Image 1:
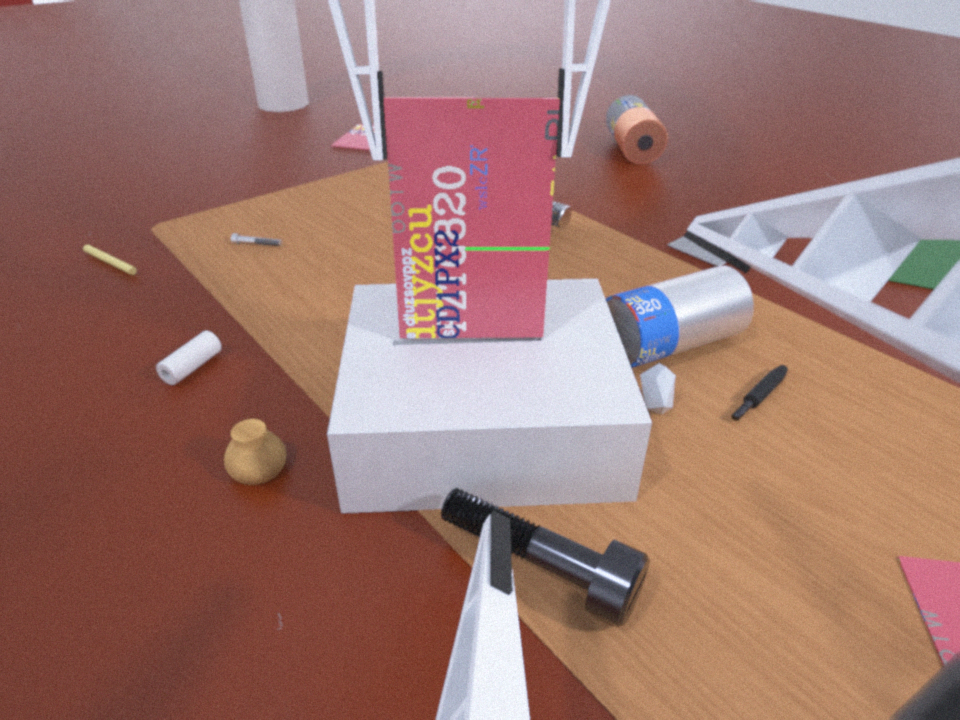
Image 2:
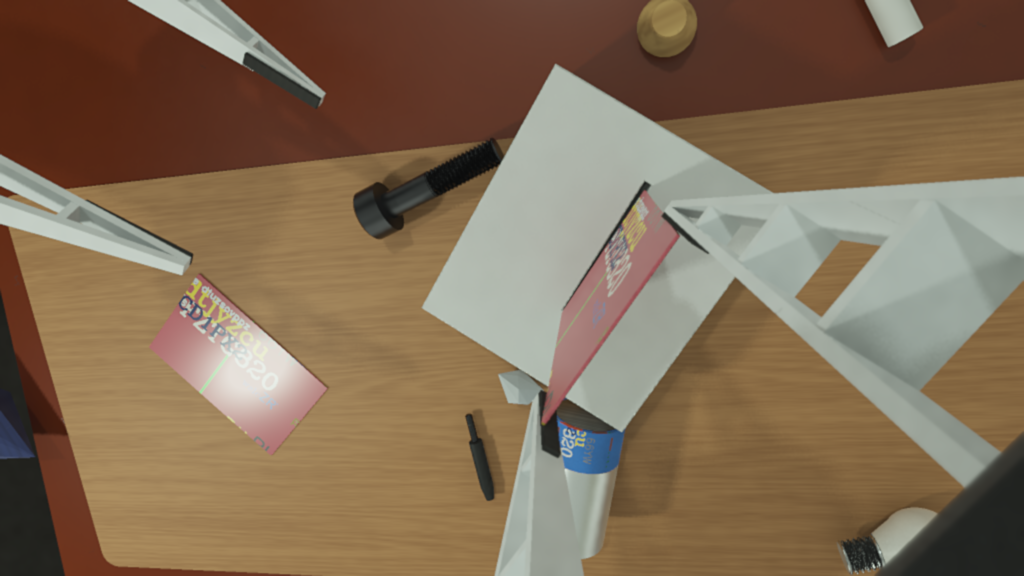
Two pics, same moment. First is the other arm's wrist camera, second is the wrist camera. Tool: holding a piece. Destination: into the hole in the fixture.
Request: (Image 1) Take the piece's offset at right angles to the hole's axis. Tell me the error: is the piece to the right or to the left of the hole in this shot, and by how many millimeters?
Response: To the right, 1.7 millimeters
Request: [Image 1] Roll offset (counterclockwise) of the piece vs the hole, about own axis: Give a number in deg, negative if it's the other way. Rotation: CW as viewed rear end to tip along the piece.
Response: -1
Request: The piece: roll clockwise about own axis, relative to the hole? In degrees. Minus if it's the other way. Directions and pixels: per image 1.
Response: 1
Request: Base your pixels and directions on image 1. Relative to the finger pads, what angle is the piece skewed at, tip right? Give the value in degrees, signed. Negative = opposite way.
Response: -1
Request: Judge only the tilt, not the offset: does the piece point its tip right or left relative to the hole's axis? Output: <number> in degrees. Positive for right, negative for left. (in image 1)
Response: -1
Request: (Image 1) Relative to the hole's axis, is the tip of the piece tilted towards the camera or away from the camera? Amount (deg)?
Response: towards, 4°
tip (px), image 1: [471, 337]
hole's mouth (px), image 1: [467, 340]
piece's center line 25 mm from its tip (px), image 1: [471, 277]
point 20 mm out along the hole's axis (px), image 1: [466, 294]
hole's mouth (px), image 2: [605, 249]
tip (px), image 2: [602, 254]
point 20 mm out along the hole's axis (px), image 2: [603, 259]
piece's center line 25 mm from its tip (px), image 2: [603, 270]
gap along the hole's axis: 1.3 mm
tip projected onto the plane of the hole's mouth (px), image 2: [602, 253]
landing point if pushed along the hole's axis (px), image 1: [471, 340]
